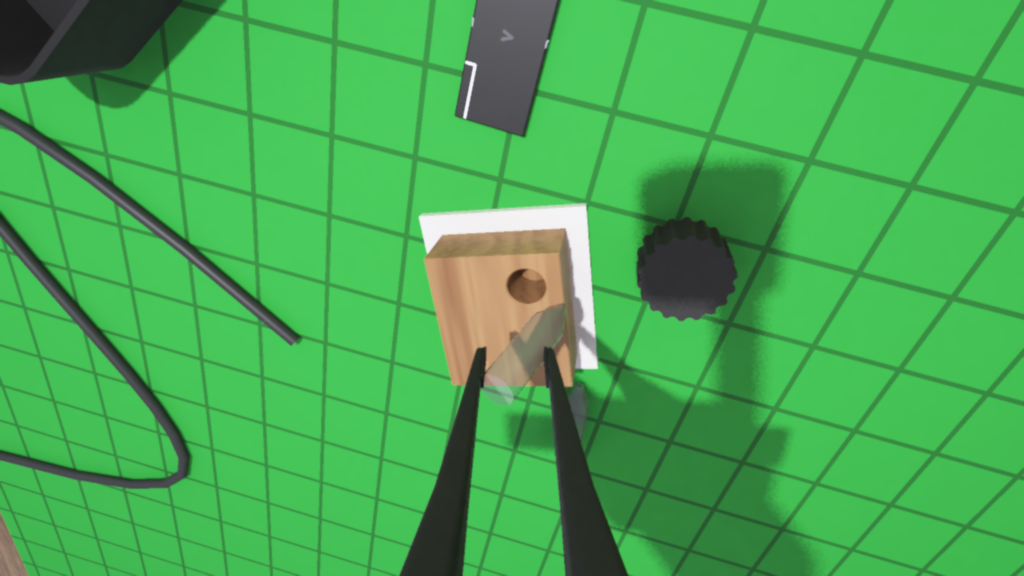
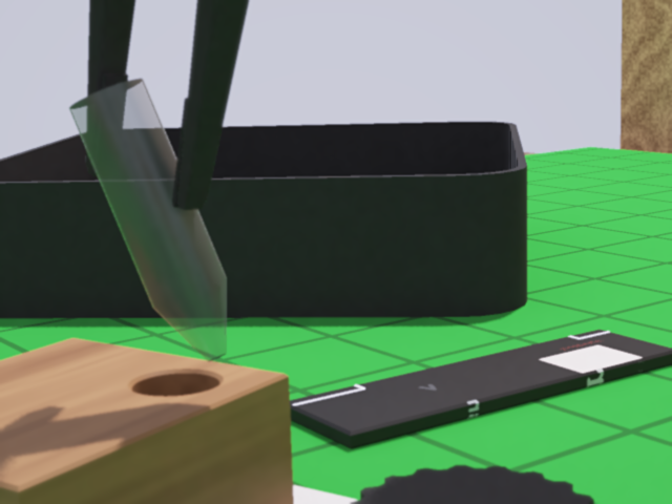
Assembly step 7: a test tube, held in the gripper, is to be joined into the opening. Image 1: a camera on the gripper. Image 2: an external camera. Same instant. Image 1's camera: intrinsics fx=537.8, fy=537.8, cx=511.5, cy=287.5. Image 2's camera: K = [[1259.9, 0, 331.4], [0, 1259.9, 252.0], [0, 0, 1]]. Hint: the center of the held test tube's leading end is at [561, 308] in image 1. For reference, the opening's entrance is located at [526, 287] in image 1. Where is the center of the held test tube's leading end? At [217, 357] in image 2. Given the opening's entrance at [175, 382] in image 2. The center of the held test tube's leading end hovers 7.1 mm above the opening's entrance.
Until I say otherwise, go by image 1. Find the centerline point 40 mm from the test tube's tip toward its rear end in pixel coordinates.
[501, 383]

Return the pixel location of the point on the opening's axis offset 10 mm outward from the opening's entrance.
[521, 301]

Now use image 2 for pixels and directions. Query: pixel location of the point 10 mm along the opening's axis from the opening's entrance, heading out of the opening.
[172, 322]

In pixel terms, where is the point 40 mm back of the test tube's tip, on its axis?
[114, 113]

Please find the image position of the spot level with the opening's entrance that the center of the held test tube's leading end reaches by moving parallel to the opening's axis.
[219, 402]

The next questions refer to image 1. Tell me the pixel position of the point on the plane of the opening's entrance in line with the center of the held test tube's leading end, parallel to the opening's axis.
[563, 298]

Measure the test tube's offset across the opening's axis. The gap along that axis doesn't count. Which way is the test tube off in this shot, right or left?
It's off to the right.

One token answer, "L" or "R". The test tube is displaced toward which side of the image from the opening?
R

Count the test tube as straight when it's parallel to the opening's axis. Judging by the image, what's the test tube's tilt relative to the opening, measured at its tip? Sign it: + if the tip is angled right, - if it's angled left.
18.0°

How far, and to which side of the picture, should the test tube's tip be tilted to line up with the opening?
18.0° to the left

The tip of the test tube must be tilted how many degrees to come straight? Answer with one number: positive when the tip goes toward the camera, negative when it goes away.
-12.7°

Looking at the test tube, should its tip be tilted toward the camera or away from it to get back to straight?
away

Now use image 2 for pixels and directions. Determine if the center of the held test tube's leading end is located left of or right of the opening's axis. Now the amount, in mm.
Right, 6.7 mm

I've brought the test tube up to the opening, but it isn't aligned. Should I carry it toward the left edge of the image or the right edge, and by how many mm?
The left edge, 6.7 mm

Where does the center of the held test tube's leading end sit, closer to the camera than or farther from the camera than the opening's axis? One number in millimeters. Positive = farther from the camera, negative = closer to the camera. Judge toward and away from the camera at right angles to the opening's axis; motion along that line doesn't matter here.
-12.4

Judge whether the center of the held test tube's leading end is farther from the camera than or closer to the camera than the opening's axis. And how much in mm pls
Closer, 12.4 mm
